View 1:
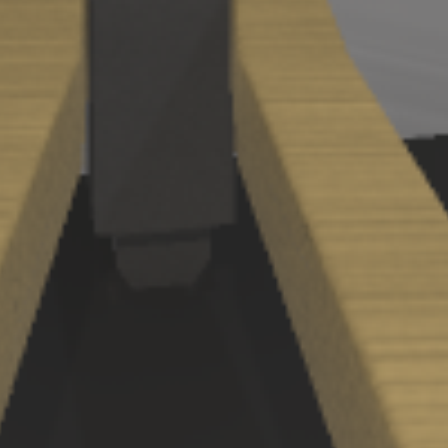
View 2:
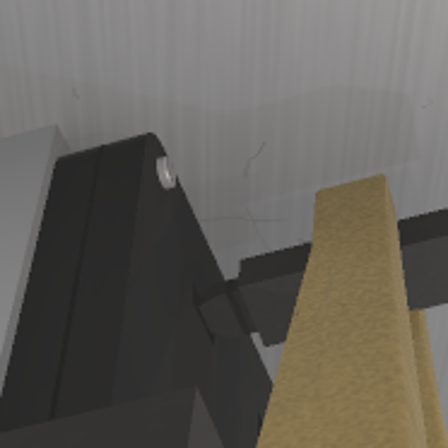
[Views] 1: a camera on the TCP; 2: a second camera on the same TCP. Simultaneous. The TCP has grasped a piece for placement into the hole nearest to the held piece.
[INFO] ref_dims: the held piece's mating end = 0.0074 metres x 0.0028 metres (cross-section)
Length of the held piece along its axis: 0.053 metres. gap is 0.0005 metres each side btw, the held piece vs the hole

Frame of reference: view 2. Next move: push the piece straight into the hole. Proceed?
Not yet. Twist the piece 2° anticlockwise, as seen from its tail end. Then guide it straight in.

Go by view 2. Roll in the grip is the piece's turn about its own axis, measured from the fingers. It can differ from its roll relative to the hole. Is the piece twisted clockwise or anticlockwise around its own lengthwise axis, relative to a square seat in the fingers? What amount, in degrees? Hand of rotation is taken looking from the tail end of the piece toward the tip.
7° anticlockwise
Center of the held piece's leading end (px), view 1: (161, 279)
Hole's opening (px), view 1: (160, 281)
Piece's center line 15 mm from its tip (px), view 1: (159, 111)
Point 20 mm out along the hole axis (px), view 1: (158, 56)
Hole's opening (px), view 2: (204, 315)
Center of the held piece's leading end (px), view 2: (205, 315)
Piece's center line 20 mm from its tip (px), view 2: (351, 279)
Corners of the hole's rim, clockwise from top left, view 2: (193, 283), (215, 327), (214, 347), (192, 302)
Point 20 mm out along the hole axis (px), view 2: (350, 279)
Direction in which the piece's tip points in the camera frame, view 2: [-0.96, 0.24, 0.13]
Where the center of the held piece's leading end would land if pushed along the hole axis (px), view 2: (204, 315)
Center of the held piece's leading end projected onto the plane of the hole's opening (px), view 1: (161, 280)
